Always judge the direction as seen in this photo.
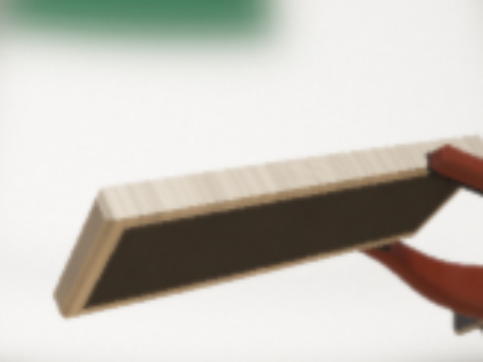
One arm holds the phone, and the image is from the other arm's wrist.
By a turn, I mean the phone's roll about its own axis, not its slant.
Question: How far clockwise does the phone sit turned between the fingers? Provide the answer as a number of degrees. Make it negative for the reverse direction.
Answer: -13.0
